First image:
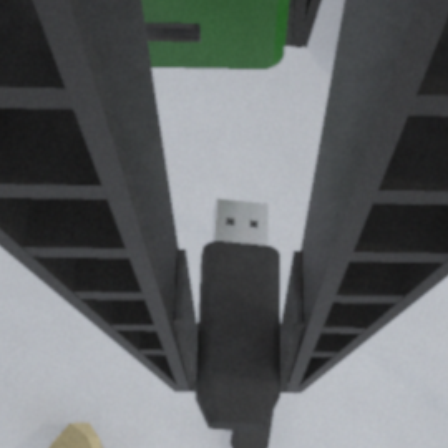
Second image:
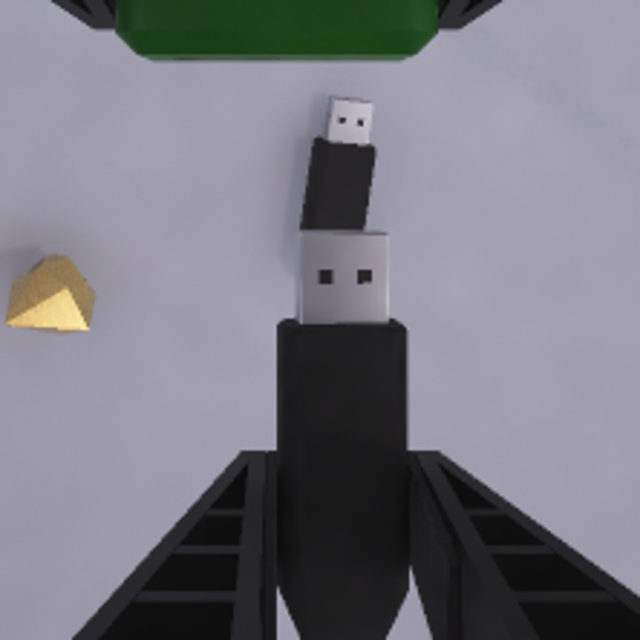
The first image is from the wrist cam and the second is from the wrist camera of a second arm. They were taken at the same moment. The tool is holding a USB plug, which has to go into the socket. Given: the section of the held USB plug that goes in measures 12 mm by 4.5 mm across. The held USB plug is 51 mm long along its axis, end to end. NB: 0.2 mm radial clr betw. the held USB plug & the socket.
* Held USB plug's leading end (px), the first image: (241, 205)
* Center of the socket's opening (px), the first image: (169, 32)
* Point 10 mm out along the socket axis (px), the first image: (166, 73)
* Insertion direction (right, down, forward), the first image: [0.01, -0.95, 0.32]
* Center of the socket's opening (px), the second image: (226, 58)
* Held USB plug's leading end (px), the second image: (341, 231)
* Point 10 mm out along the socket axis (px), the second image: (225, 145)
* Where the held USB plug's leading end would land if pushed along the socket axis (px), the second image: (340, 67)
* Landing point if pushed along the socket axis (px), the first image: (242, 122)

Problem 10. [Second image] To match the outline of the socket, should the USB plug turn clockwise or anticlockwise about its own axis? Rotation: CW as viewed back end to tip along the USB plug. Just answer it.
Anticlockwise

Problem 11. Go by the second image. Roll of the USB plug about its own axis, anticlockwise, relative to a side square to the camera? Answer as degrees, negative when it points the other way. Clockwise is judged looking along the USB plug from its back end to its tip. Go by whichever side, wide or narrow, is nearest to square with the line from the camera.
-12

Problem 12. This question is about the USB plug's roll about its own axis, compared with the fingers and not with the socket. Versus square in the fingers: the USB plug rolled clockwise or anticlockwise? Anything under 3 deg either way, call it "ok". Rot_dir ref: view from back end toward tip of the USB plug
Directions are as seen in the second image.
Clockwise

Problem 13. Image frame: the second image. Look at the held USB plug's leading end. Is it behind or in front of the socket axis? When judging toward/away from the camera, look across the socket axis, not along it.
Behind

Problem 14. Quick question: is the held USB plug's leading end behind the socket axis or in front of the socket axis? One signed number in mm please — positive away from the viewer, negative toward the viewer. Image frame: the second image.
+28
